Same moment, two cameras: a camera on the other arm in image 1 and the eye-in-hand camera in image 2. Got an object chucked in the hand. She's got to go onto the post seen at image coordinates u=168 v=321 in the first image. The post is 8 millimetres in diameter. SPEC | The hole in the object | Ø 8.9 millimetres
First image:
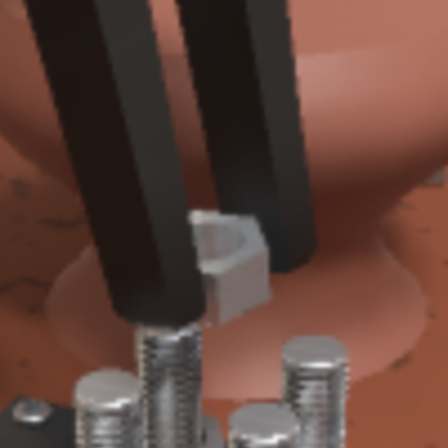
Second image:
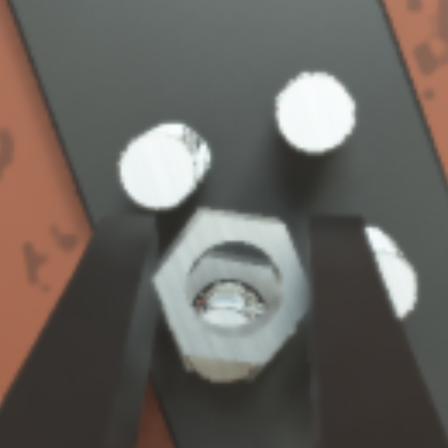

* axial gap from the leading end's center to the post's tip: 6.7 mm
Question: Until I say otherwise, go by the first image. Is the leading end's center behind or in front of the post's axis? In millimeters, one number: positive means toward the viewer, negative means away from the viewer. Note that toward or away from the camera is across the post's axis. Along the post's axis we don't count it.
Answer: 5.8
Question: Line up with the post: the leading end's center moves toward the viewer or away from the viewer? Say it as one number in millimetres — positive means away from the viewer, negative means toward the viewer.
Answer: 5.8
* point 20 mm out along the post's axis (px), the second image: (212, 385)
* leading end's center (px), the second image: (229, 279)
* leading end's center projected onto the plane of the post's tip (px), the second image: (231, 270)
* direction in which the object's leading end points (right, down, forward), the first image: [0.06, 0.84, 0.54]
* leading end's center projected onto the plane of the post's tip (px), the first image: (209, 344)
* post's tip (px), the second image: (222, 345)
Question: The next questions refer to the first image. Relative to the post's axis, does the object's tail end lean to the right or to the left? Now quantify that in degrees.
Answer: 4 degrees left
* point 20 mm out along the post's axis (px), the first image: (166, 166)
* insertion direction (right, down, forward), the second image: [0.01, -0.13, 0.99]
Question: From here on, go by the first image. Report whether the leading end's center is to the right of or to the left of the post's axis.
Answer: right
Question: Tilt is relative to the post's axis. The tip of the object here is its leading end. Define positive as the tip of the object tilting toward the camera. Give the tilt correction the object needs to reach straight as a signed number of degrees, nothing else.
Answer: 4
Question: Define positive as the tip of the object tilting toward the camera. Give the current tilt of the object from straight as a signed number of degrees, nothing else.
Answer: -4
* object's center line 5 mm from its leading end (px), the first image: (206, 255)
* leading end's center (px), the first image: (209, 293)
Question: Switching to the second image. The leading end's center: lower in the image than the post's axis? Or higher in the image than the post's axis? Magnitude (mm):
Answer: 7.4 mm higher
